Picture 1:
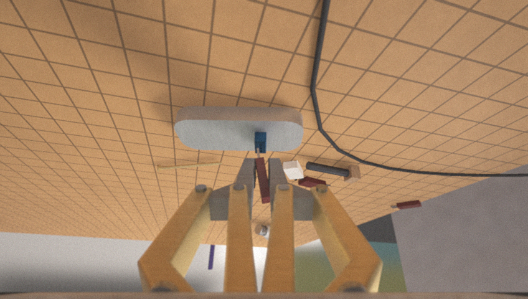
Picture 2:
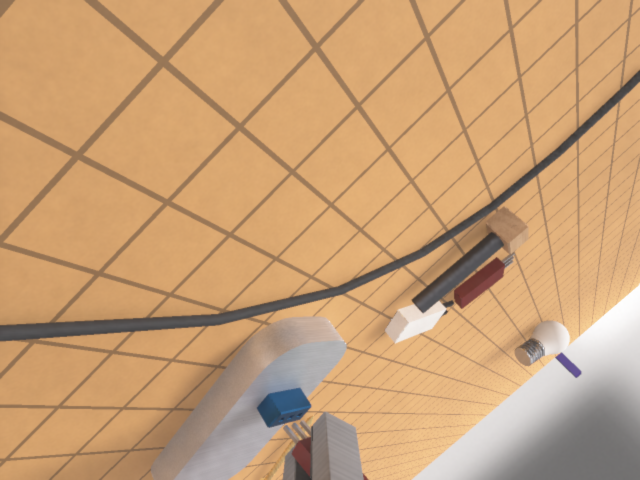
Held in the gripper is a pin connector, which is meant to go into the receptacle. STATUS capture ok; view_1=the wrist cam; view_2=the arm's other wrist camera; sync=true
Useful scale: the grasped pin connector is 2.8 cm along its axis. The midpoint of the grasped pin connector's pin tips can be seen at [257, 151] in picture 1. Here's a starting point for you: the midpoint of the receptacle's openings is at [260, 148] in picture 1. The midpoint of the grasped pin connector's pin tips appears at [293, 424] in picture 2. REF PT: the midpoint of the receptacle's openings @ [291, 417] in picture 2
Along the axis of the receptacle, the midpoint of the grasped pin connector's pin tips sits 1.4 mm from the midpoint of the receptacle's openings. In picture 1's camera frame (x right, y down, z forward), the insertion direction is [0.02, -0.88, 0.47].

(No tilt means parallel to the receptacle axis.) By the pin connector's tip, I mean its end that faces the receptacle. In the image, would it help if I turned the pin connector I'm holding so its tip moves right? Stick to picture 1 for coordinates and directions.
Yes
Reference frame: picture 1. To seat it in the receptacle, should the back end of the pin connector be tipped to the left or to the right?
left
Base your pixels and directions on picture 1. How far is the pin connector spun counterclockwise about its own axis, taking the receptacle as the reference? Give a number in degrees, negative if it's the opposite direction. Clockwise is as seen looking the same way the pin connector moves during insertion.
0
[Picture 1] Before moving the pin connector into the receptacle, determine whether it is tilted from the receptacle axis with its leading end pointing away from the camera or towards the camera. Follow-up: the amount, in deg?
towards, 1°
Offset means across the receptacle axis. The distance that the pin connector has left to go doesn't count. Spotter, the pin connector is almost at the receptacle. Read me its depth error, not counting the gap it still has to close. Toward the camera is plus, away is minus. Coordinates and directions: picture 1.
-1.1 mm
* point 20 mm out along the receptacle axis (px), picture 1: [259, 182]
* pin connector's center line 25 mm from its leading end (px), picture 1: [265, 194]
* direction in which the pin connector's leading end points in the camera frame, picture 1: [-0.16, -0.88, 0.45]
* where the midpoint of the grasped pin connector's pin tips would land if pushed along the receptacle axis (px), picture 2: [290, 419]
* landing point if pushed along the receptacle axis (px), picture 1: [257, 149]
